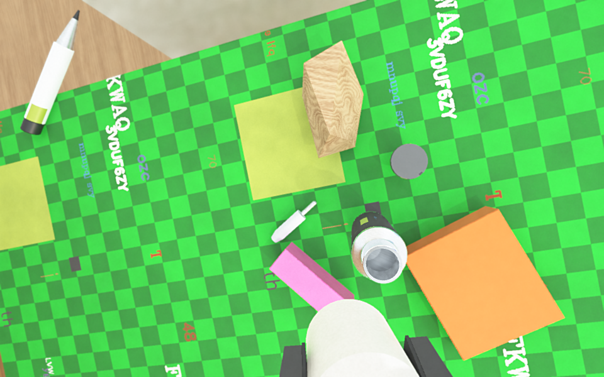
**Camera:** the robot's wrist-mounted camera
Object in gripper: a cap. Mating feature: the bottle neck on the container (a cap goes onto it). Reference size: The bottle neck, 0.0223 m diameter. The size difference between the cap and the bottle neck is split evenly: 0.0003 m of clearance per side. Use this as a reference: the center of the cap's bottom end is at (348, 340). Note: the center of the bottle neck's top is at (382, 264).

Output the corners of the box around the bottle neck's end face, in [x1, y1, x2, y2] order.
[363, 245, 402, 283]

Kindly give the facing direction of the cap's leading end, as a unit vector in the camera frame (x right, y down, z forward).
[0.00, -0.04, 1.00]

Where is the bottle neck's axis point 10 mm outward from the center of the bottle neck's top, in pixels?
(384, 270)

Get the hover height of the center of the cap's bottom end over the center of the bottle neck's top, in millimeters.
74.7 mm

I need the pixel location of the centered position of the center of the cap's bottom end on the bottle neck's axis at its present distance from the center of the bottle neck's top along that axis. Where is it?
(406, 335)

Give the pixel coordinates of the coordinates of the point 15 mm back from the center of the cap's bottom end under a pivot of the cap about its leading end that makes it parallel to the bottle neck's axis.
(347, 370)

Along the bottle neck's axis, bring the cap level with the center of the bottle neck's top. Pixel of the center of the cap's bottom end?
(350, 268)

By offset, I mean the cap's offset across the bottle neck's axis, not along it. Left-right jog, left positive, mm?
-18.3 mm

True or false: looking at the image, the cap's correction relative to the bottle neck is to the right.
True

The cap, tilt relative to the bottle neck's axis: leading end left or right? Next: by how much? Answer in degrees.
Left, 10°

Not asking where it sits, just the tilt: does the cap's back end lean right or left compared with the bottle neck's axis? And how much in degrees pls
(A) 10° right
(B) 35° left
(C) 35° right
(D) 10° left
A
